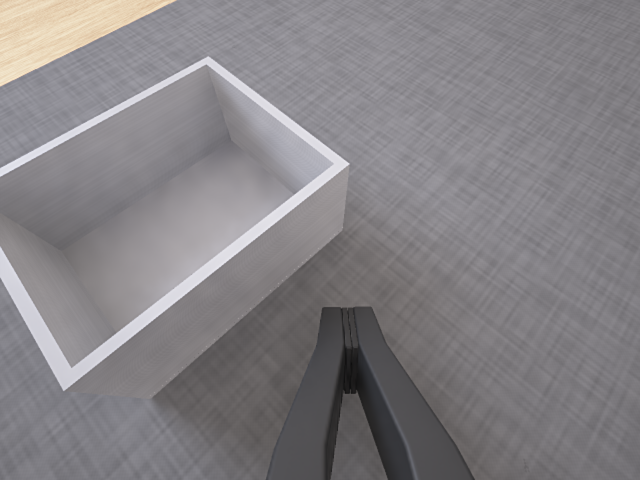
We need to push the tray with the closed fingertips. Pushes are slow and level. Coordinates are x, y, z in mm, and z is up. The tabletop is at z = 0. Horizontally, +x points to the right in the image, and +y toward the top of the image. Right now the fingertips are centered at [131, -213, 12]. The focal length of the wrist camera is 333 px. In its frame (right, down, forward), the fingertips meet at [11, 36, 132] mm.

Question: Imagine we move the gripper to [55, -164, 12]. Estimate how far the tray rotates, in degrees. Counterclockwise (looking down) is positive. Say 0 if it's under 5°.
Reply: 0

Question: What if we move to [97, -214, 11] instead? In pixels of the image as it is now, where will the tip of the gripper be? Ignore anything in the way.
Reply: [260, 333]
